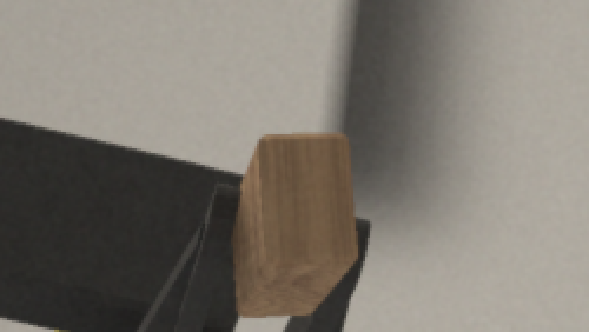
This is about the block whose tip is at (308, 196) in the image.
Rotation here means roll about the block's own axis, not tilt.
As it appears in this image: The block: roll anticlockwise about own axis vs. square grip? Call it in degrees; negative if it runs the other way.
17
